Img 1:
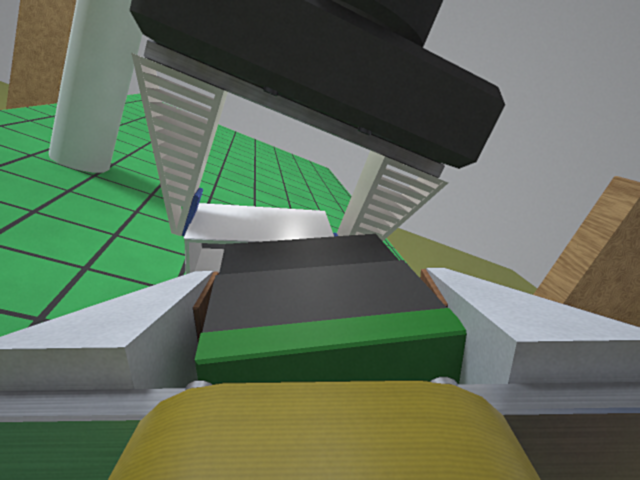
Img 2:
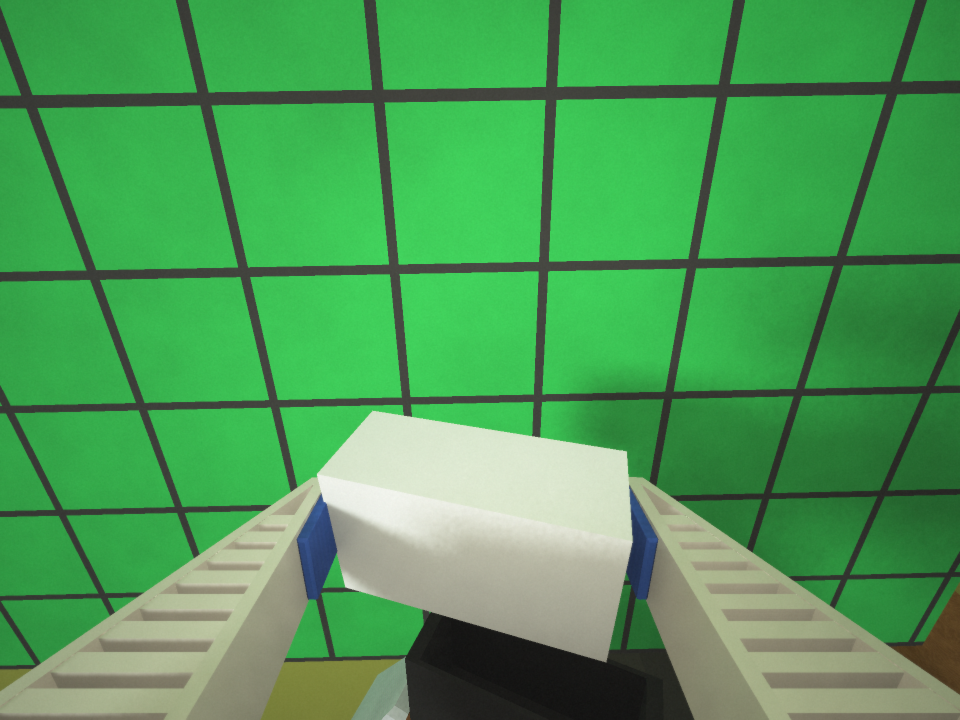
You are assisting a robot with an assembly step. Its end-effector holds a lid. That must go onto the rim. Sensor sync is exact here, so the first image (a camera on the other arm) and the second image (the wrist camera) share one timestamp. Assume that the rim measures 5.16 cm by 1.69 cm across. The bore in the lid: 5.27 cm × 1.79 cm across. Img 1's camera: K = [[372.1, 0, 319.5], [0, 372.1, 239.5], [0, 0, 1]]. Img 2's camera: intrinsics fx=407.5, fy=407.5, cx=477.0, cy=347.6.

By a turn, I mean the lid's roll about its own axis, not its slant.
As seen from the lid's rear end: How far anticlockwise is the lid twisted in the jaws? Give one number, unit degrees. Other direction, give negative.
-16
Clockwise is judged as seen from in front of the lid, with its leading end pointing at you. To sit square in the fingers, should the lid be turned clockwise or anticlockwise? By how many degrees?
Clockwise, 16 degrees
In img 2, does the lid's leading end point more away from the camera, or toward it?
Away
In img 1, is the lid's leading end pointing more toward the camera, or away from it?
Toward
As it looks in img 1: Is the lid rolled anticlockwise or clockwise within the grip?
Anticlockwise
